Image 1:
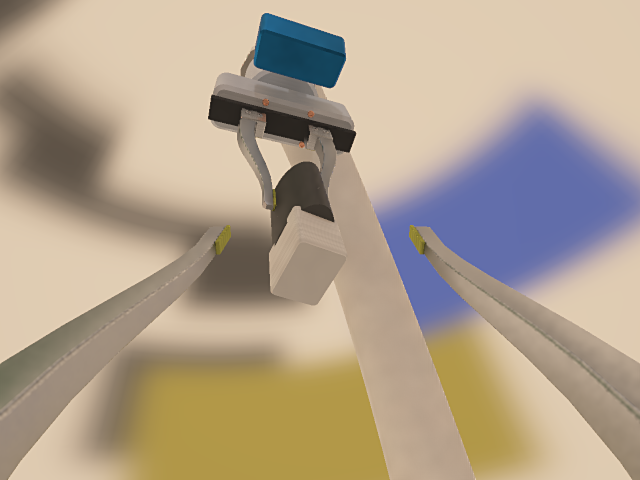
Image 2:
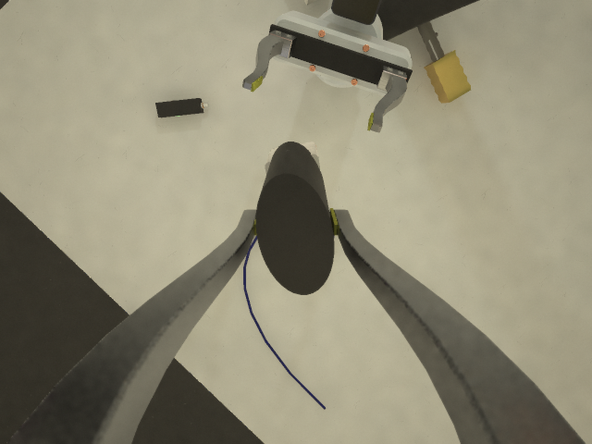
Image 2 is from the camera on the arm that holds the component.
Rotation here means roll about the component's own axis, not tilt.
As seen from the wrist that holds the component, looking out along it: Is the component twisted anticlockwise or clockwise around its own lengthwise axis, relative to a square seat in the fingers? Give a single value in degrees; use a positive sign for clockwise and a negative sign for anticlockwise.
-10
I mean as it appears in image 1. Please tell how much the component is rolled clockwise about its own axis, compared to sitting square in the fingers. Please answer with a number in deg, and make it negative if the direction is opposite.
10
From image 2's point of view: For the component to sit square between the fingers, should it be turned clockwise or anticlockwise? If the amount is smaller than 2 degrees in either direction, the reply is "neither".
clockwise
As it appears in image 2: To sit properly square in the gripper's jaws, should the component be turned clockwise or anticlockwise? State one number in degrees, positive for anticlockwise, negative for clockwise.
-10
